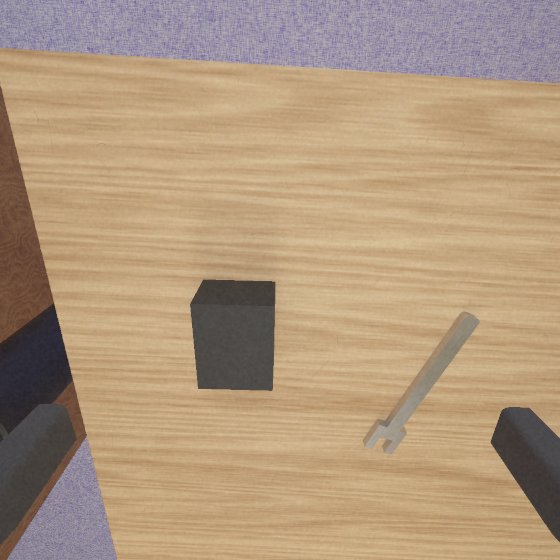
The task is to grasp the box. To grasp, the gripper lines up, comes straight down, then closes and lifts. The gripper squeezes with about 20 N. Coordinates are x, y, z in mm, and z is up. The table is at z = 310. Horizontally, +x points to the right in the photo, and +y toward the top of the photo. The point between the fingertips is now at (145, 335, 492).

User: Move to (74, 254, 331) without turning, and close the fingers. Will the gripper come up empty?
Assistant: Yes

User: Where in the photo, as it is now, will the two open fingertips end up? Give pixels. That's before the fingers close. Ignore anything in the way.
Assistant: (125, 336) and (261, 337)
